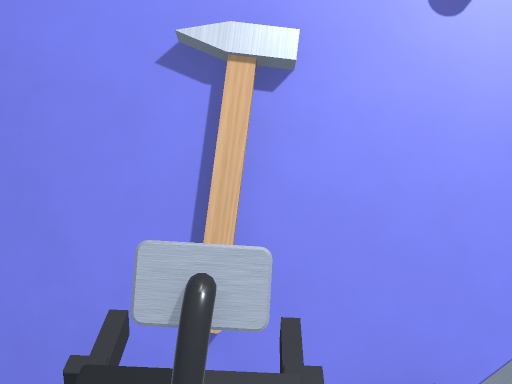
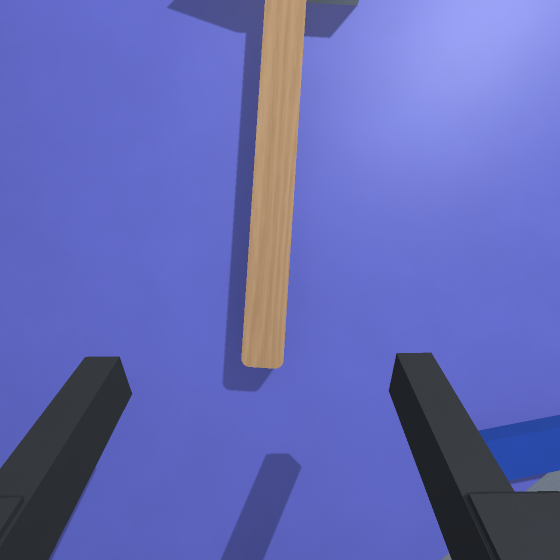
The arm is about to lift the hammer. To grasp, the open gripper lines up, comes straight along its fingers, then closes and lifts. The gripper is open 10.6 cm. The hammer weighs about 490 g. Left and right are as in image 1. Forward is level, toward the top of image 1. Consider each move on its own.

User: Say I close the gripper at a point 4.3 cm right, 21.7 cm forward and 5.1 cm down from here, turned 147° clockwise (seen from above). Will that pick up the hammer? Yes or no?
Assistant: No

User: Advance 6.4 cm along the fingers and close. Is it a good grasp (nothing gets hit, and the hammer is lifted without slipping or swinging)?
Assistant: No.

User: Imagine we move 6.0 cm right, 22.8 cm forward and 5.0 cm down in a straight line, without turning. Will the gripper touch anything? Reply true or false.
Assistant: true

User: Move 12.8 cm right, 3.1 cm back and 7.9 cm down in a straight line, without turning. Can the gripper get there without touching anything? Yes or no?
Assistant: No
